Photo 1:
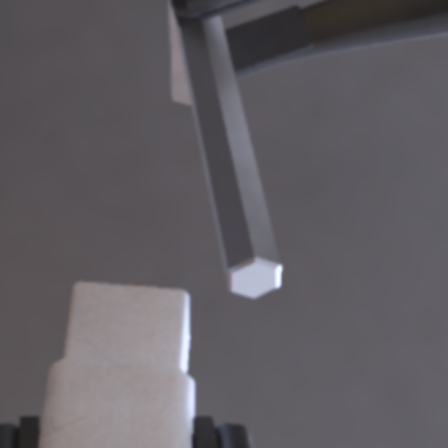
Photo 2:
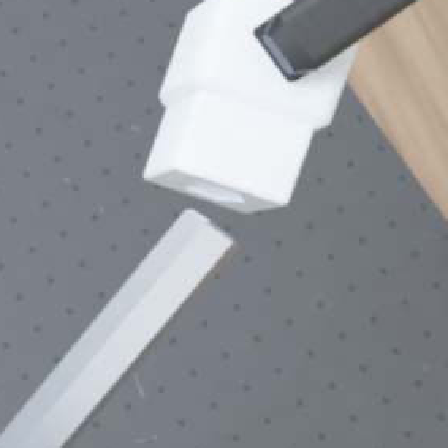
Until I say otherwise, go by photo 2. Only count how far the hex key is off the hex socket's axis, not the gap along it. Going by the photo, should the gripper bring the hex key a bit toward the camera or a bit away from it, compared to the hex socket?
A bit away from the camera, 15.2 mm.
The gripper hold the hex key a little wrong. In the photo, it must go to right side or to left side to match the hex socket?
Left side
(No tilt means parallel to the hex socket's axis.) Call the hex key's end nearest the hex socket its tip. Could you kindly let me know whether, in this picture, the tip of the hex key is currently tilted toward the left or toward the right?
The tip is tilted toward the right.
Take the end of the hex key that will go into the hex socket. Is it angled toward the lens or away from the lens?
Toward the lens
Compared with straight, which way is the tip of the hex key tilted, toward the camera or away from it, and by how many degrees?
Toward the camera, 6°
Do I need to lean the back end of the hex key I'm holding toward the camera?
Yes.
